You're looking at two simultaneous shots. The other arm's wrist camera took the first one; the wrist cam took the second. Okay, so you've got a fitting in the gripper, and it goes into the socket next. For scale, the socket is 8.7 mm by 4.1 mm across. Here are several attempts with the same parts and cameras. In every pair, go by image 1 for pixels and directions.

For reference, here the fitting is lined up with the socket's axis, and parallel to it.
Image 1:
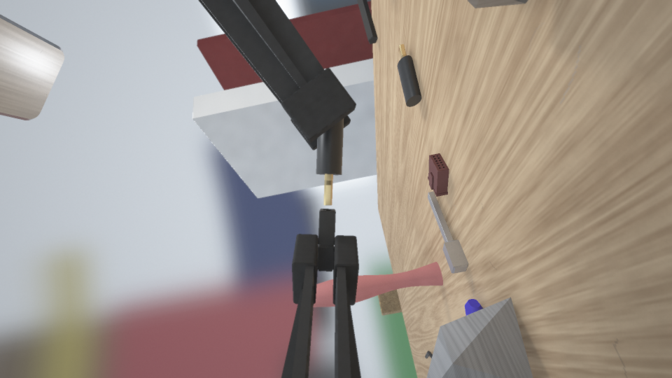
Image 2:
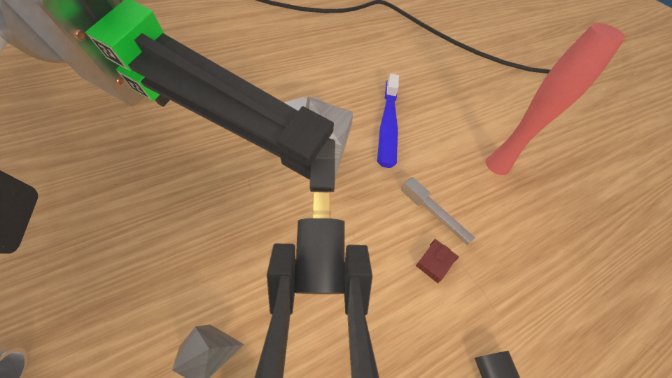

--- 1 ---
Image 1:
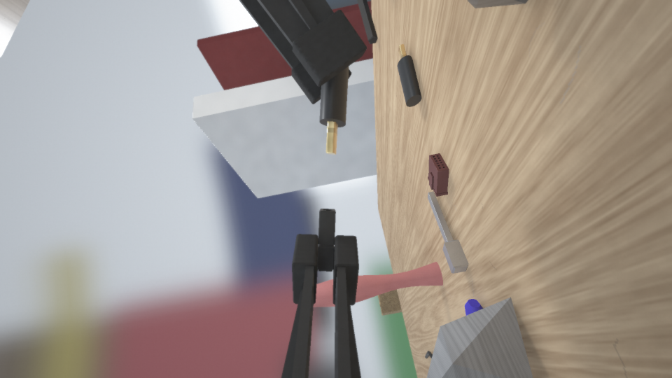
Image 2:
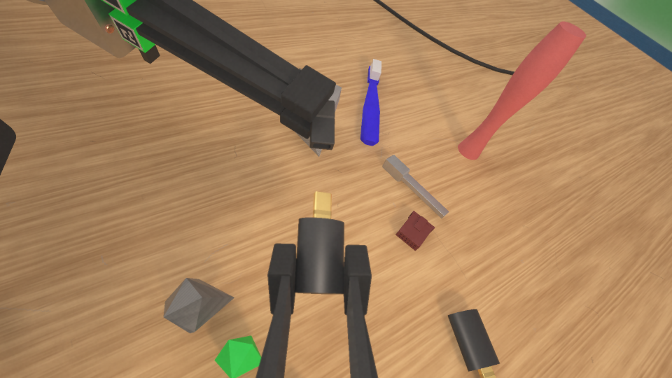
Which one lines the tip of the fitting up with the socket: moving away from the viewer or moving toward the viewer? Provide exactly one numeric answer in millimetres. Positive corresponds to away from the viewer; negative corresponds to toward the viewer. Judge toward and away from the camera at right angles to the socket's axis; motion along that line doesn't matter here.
-1.1
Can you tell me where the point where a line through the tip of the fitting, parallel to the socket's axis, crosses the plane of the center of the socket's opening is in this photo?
(329, 209)
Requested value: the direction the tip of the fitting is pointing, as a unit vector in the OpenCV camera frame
[-0.05, 1.00, 0.02]

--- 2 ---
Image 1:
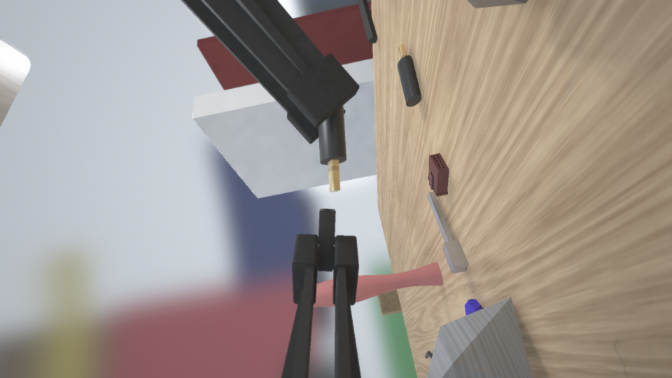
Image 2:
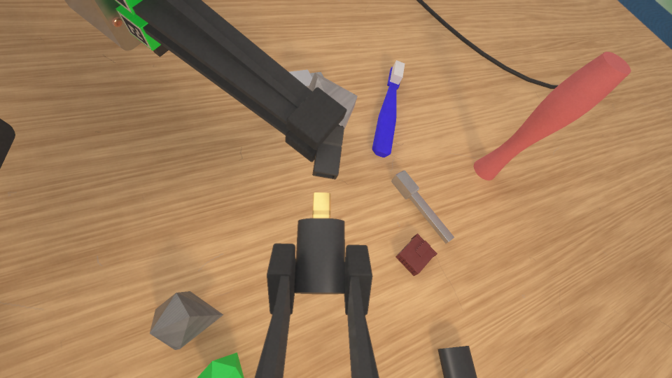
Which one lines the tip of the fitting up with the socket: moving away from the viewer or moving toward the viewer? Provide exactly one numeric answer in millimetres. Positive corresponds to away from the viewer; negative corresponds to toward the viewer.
-0.1
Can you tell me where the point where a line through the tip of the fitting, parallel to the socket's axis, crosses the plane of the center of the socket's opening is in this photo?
(334, 209)
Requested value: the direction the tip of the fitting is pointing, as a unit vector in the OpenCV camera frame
[0.06, 1.00, -0.08]

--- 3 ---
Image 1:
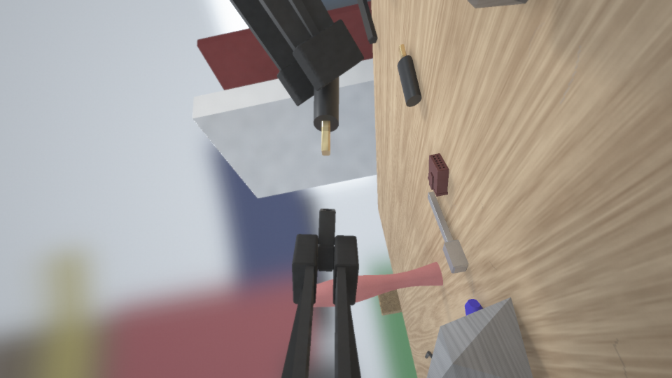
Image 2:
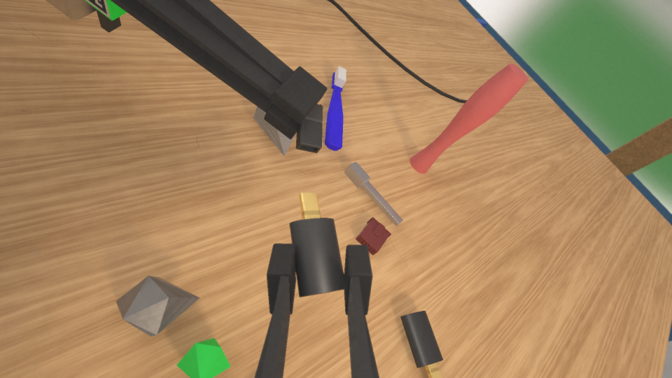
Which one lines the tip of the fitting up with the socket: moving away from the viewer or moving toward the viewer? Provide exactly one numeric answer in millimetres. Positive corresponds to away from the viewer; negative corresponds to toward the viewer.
0.1
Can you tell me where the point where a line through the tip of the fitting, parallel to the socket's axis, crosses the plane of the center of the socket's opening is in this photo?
(323, 209)
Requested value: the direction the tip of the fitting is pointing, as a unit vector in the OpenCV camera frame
[0.00, 0.99, -0.17]
